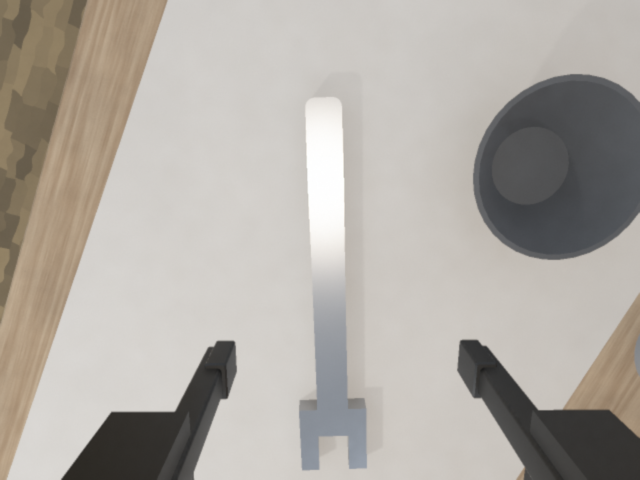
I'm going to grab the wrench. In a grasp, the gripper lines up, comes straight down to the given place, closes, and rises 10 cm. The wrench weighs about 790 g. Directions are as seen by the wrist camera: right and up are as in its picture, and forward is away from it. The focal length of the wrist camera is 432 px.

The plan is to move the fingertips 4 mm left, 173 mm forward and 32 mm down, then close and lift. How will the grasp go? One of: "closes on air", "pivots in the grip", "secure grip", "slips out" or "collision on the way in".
secure grip

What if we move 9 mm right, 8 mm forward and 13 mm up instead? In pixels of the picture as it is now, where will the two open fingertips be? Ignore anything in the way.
[265, 314] and [475, 313]
